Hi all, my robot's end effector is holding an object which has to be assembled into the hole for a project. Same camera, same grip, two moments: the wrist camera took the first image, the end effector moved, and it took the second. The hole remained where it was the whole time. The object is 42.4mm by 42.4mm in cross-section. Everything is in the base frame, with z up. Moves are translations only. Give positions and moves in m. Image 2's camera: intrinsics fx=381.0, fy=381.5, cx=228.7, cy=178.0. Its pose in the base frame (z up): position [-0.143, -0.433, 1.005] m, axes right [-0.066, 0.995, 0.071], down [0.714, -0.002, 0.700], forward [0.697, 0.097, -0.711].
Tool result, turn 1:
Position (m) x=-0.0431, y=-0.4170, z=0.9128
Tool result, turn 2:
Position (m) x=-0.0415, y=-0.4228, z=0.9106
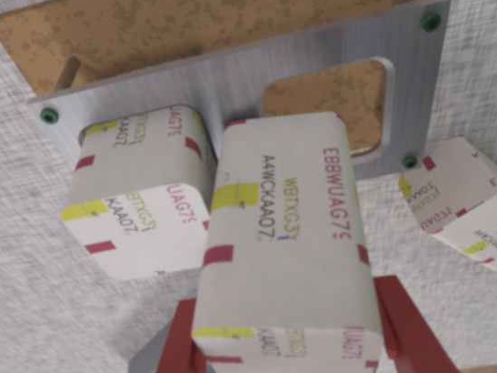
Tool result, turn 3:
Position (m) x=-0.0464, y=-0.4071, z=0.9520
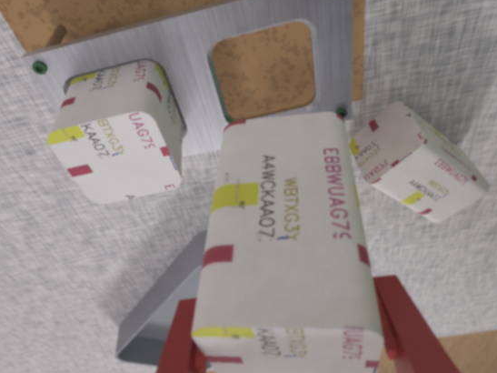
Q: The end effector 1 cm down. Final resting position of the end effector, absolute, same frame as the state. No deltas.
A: x=-0.0464, y=-0.4071, z=0.9420
